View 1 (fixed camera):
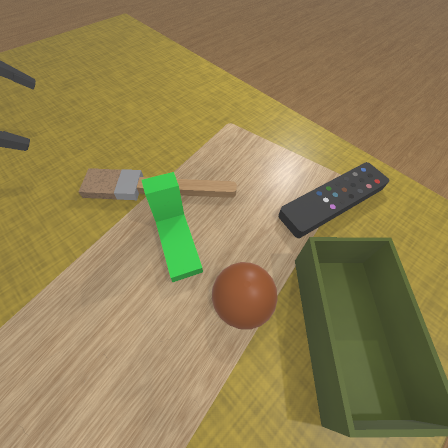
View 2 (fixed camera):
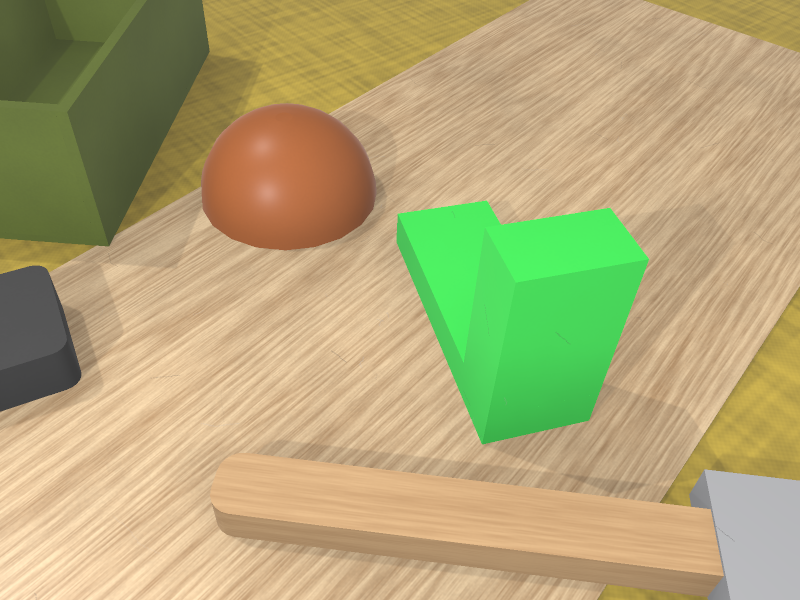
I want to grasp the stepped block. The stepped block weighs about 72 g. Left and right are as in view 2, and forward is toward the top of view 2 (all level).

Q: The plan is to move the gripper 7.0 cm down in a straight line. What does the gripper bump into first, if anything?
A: Nothing
